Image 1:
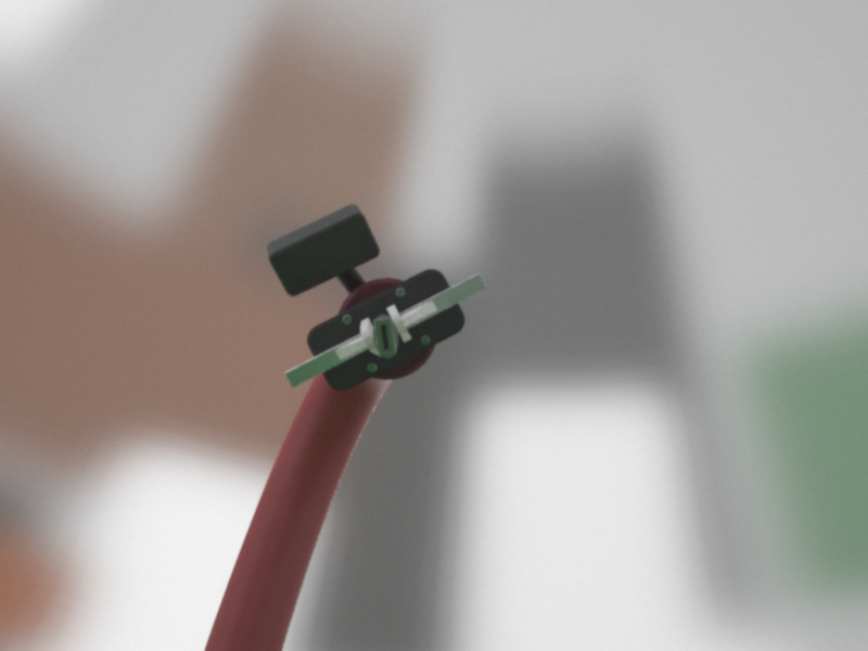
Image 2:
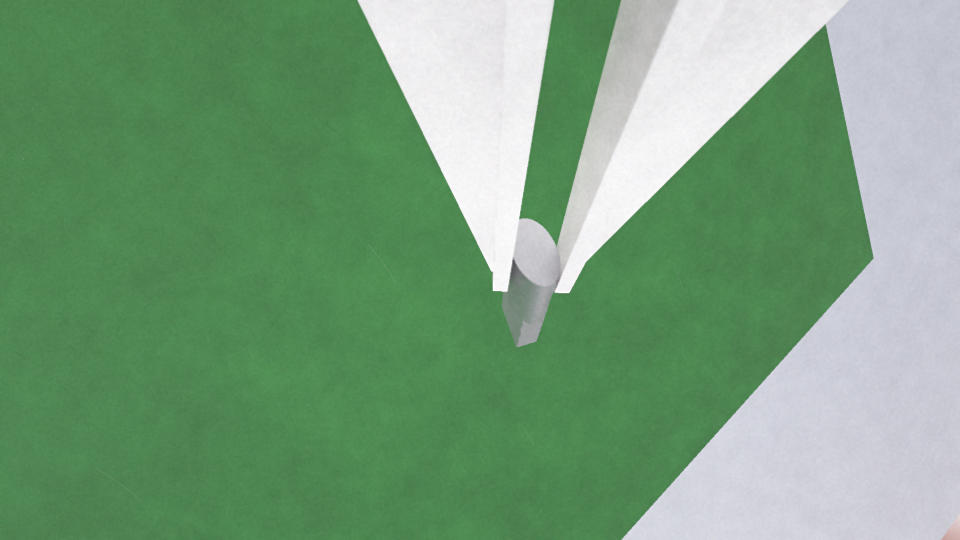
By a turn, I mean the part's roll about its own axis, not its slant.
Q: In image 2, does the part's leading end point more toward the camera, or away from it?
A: away
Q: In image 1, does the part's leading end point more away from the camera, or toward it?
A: toward
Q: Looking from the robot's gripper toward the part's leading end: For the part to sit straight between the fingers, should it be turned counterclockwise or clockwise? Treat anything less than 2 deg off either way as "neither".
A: clockwise
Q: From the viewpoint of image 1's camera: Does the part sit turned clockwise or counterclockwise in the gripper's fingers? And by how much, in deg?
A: clockwise, 19 deg
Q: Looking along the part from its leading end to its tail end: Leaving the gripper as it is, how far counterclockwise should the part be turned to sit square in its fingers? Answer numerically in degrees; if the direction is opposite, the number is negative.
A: 19
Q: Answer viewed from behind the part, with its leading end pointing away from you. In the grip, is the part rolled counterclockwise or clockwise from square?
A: counterclockwise
